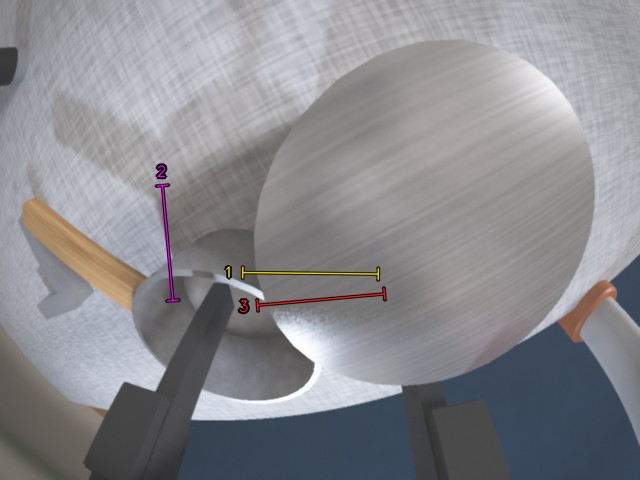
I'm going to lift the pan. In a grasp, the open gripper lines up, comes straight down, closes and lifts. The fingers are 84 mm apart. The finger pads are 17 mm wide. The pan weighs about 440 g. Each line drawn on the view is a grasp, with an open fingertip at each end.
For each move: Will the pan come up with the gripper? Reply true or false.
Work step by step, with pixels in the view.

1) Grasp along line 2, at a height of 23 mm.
Open fingertips: (172, 300) and (162, 185)
Way in: a finger hits the pan at (138, 331).
Answer: false
